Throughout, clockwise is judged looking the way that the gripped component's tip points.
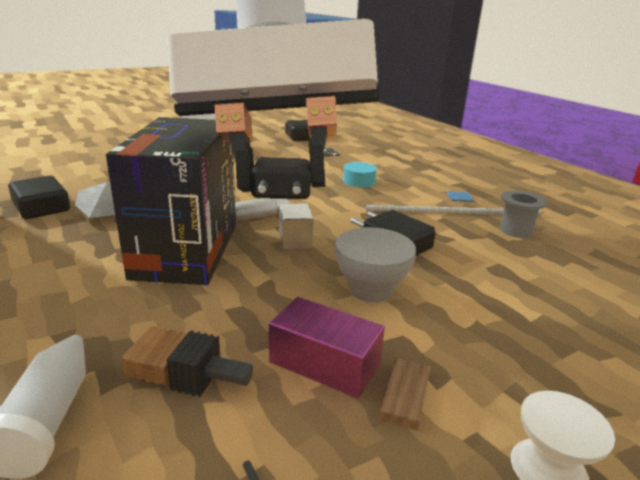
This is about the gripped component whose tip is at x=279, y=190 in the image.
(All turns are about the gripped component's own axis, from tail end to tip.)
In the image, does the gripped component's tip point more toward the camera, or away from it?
Toward

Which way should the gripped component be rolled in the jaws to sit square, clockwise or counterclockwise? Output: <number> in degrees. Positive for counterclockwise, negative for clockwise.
-6.1

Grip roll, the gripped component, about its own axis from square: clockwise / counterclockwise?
Counterclockwise
